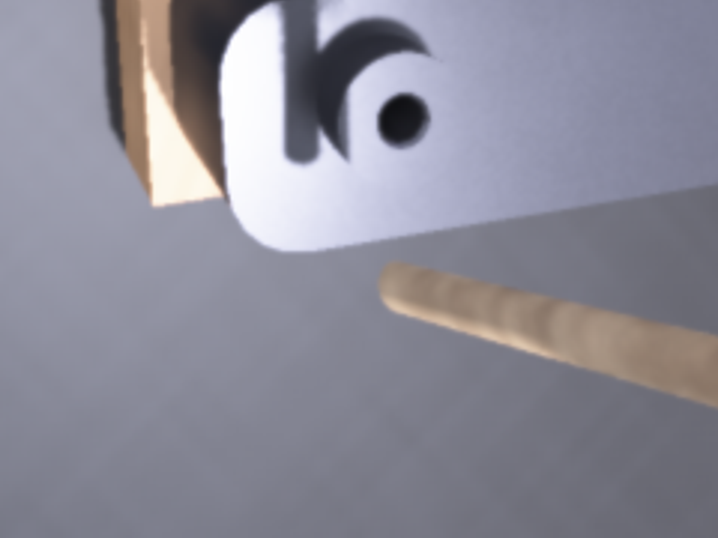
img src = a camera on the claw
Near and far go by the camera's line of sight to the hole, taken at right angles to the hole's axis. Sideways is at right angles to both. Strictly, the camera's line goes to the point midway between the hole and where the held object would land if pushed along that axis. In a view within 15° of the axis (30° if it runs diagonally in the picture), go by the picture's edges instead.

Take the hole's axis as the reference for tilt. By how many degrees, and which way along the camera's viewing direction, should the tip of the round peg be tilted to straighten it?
11° toward the camera

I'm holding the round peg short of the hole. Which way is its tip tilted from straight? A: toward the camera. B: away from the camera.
B

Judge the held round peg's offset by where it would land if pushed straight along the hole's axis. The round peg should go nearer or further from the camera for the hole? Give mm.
Nearer, 3.8 mm.

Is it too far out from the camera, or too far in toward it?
Too far out from the camera, 3.8 mm.

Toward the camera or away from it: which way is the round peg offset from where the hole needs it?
Away

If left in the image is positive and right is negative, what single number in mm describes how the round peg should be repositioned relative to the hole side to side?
-11.2 mm

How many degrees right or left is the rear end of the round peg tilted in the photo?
22° right.

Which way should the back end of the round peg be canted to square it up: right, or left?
It should be canted left.
